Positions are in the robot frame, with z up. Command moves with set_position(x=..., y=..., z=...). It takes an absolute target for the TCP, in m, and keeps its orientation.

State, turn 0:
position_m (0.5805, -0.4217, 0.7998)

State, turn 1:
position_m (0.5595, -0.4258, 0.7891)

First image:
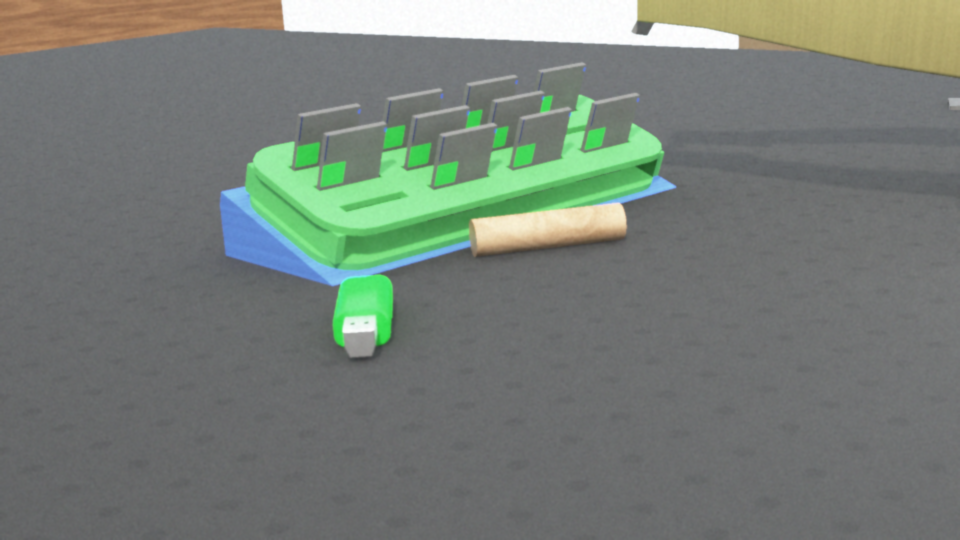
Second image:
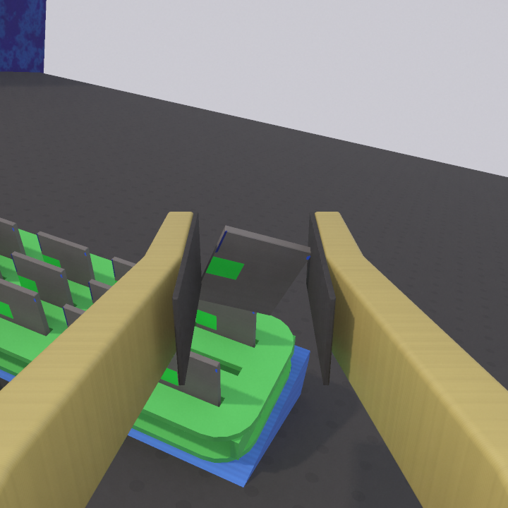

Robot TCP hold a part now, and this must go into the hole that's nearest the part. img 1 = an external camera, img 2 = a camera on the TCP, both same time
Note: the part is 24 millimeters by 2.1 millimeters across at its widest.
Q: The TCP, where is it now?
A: (0.5595, -0.4258, 0.7891)

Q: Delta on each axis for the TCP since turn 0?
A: (-0.0210, -0.0041, -0.0107)

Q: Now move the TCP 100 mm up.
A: set_position(x=0.5595, y=-0.4258, z=0.8891)
